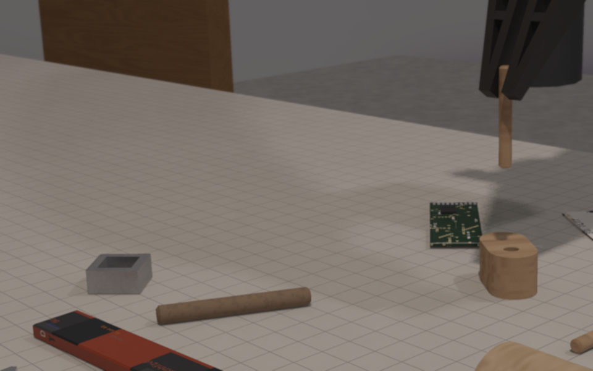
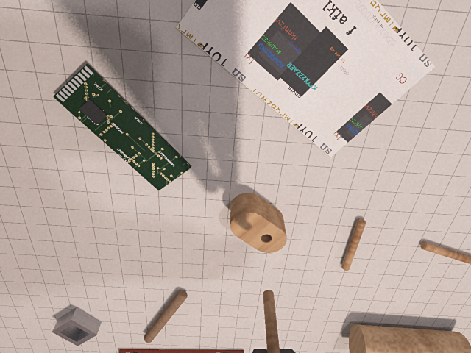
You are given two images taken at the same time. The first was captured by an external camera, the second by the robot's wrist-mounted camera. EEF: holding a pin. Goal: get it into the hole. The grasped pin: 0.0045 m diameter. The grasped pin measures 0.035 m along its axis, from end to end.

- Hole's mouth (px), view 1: [511, 248]
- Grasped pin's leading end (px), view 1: [505, 167]
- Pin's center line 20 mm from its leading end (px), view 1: [505, 110]
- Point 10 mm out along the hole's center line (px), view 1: [511, 221]
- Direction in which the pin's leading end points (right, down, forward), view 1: [0.04, 0.97, 0.25]
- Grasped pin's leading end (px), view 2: [268, 292]
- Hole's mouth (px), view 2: [266, 238]
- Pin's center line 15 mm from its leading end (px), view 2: [271, 324]
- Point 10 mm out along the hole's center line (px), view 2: [267, 254]
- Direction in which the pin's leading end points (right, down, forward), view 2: [0.00, -0.55, 0.83]
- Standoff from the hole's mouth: 30 mm
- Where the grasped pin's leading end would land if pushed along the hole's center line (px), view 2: [263, 242]
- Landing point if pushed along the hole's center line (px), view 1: [504, 249]
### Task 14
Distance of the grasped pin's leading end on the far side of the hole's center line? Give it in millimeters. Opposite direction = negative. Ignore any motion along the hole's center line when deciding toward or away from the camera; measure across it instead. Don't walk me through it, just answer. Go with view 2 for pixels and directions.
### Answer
2
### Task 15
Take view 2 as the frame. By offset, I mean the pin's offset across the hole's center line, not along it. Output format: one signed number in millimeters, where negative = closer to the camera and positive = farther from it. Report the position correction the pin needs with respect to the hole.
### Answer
-2
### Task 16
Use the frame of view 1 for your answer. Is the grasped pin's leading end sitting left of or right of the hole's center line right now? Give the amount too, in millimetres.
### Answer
2 mm left
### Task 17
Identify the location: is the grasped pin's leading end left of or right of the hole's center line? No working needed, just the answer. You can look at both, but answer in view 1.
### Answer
Left
